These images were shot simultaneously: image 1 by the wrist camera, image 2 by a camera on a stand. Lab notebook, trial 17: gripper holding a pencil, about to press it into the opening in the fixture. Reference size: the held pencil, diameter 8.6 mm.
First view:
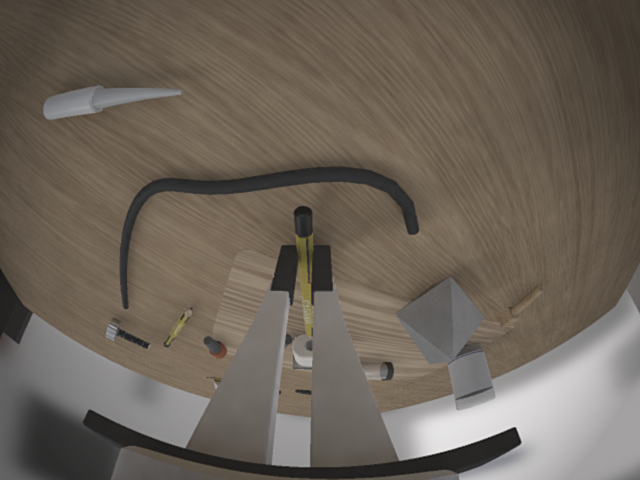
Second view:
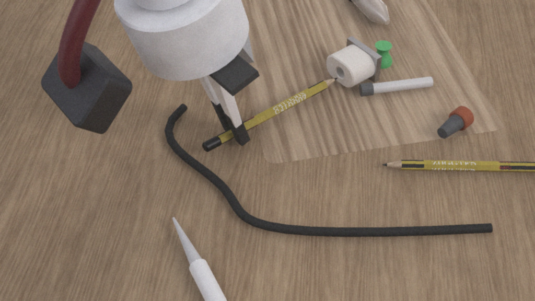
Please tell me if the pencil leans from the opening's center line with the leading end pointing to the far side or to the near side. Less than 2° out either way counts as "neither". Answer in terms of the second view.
neither
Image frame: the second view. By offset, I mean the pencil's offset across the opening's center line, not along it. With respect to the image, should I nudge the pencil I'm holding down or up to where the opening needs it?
up
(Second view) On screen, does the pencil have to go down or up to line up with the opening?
Up
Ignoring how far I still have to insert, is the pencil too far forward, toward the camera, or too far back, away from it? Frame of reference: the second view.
It's too far back.
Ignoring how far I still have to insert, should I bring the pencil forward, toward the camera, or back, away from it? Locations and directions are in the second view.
I should bring it forward.
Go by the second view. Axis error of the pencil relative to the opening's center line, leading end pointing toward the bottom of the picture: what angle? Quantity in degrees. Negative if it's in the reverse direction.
0
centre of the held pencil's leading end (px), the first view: (311, 339)
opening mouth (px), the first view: (311, 345)
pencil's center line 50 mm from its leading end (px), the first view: (309, 312)
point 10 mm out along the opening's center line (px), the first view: (310, 340)
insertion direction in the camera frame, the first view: [0.00, 0.72, 0.69]
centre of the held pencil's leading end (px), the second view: (337, 78)
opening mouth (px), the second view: (339, 72)
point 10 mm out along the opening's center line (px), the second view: (331, 77)
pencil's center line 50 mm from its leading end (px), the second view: (293, 101)
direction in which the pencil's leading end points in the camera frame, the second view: [0.80, -0.44, 0.42]
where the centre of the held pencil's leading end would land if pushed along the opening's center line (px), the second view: (339, 76)
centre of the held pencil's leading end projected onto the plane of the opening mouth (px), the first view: (311, 340)
